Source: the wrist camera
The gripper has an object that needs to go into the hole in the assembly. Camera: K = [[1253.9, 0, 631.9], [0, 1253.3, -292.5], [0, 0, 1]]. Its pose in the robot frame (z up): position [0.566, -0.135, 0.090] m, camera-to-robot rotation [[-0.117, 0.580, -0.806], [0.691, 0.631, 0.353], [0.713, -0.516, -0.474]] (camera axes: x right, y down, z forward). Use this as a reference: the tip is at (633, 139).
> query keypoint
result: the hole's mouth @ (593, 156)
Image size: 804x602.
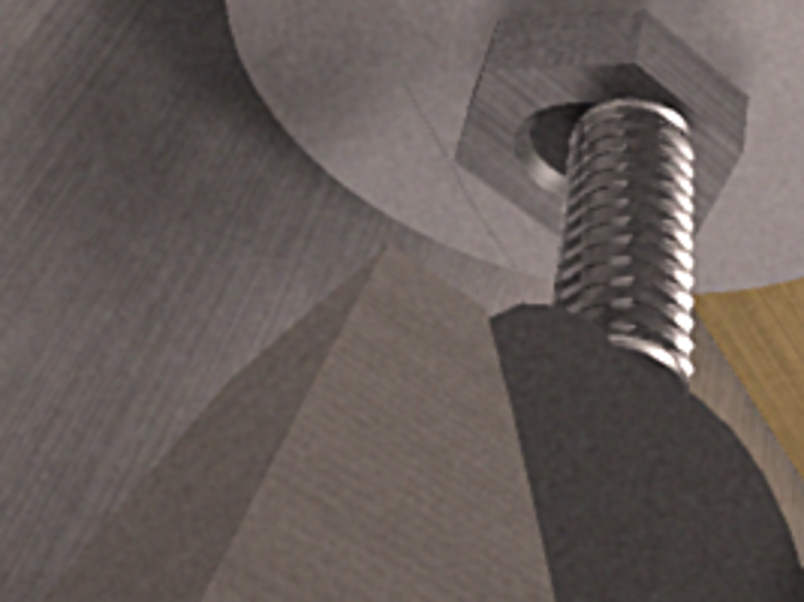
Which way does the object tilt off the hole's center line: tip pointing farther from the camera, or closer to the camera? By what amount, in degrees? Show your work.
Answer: If it were straight, the object would be seen about 53° from end-on
It's seen about 48° from end-on
Its back end leans 53 - 48 = 5° closer to the camera, so its tip points farther from the camera
=> 5° farther
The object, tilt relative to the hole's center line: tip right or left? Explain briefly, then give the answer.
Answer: Tip at (633, 139)
20 mm back along its center line: (611, 451)
If it were straight, that would be at (576, 468)
The difference has a component of 31.2 px right
At about 19.89 px/mm, that's 31.2 / 19.89 = 1.6 mm
Its back end leans asin(1.6 / 20) = 5° that way, so its tip points left
=> left
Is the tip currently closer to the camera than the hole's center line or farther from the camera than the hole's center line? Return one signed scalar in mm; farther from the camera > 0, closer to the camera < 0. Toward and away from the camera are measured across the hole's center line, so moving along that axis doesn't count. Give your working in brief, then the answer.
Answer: Tip at (633, 139), hole at (593, 156)
Gap along the axis ≈ 0.9 mm
Pushed straight in, it lands at (635, 127)
Its miss has a component of 36.5 px closer to the camera
Scale that way ≈ 9.54 px/mm
Offset = 36.5 / 9.54 = 3.8 mm
=> -3.8
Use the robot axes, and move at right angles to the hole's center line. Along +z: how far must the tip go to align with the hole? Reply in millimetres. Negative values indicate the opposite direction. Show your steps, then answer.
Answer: Move right ≈ -2.3 mm, along [0.03, 0.78, 0.63]
Move farther from the camera ≈ 3.8 mm, along [0.03, 0.63, -0.78]
z: -2.3 × 0.63 + 3.8 × -0.78 = -4.4 mm
=> -4.4
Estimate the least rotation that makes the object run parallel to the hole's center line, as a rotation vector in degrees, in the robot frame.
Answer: [0, 7, 0]
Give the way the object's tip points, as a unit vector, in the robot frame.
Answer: [-0.99, 0.04, -0.13]
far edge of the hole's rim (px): (586, 196)
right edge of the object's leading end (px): (692, 147)
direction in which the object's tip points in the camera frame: [0.05, -0.48, 0.88]
